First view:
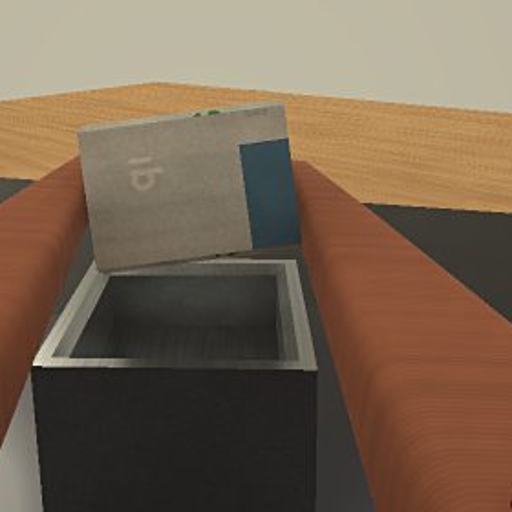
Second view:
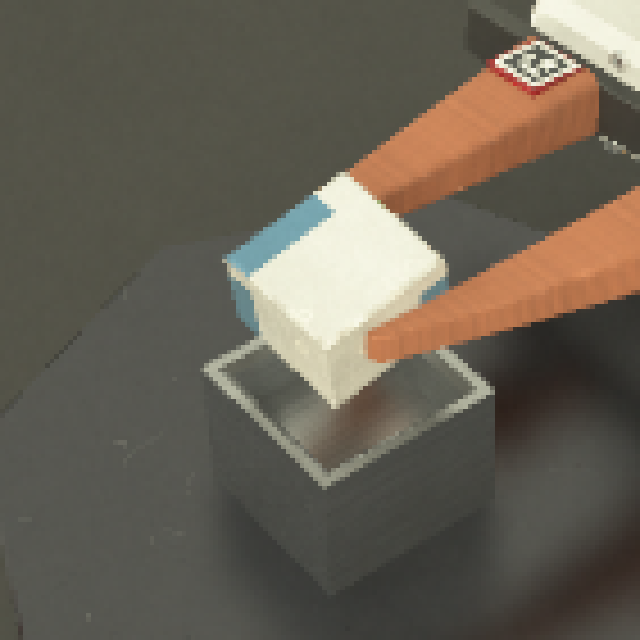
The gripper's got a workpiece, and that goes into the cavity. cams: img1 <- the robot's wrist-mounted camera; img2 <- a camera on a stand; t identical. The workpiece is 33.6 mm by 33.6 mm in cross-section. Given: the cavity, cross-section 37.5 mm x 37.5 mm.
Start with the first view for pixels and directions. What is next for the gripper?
Swing the workpiece's top 6° to the right and 10° nearer to the camera, pivoting on its bottom. Turn it 4° clockwise, as seen from its top. Move the workpiece 3.6 mm to the left and 3.2 mm further from the camera. Then guide it straight in.
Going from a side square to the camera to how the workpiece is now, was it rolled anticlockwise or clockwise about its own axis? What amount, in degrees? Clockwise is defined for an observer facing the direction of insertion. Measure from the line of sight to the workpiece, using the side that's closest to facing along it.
clockwise, 3°
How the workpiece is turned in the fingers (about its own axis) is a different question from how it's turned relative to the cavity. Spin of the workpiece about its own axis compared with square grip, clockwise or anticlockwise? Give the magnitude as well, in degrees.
clockwise, 1°
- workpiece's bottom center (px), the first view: [201, 243]
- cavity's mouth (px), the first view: [184, 303]
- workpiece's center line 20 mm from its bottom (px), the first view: [187, 137]
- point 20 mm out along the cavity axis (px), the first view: [181, 206]
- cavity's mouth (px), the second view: [348, 379]
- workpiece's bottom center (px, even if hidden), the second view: [345, 320]
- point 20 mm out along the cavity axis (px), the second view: [344, 315]
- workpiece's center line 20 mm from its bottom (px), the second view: [336, 268]
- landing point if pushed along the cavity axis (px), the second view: [348, 364]
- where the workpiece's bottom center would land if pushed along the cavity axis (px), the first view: [203, 310]
